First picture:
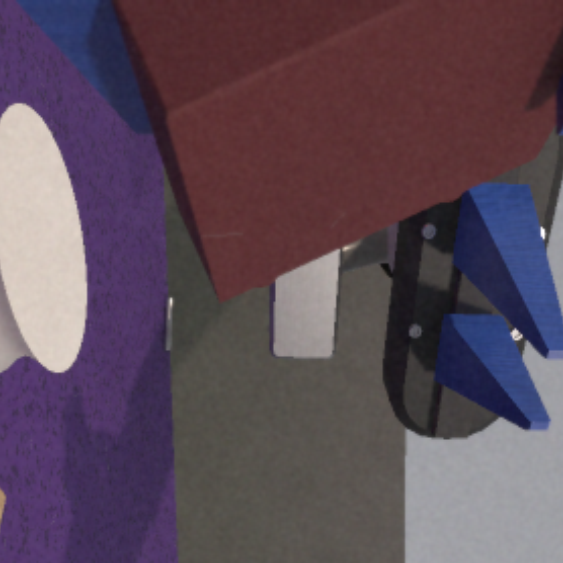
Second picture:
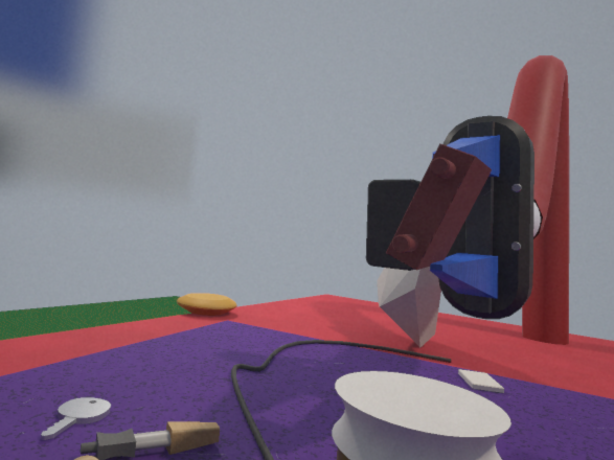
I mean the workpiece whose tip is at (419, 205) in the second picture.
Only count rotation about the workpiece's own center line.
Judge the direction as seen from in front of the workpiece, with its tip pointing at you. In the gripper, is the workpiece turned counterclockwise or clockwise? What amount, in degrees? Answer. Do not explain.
clockwise, 24 deg
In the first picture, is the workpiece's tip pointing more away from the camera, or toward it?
away
